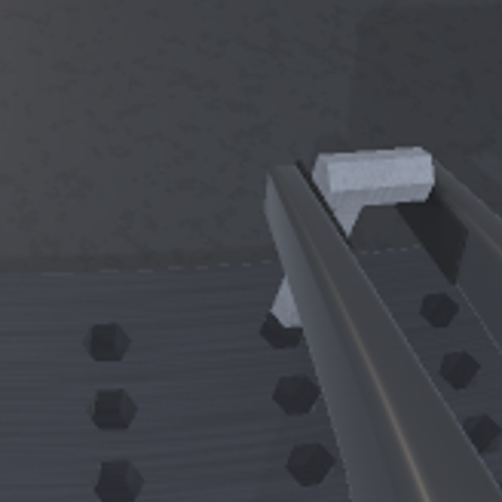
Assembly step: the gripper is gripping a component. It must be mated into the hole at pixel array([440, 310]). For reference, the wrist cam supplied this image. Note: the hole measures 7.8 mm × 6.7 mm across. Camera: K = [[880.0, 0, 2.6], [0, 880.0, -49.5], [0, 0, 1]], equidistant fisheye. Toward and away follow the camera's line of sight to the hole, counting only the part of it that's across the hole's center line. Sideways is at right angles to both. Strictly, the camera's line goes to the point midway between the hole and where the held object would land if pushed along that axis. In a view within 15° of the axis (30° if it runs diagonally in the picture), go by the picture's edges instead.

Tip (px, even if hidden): (291, 310)
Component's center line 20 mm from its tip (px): (323, 236)
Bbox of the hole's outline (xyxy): [419, 292, 459, 328]
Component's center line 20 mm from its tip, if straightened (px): (322, 234)
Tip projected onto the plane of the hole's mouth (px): (289, 315)
